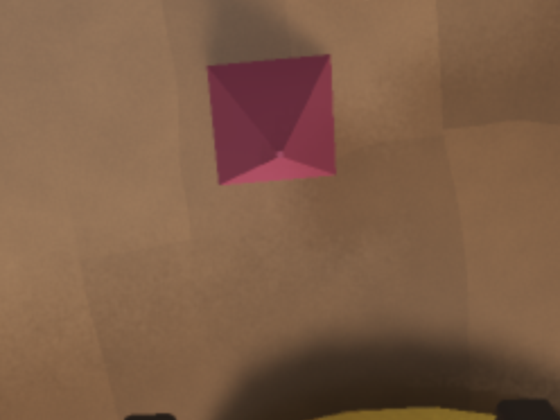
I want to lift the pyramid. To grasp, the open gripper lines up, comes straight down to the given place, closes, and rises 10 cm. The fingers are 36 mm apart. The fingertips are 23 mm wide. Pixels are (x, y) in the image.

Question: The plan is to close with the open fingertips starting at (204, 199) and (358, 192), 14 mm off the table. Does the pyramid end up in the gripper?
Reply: Yes
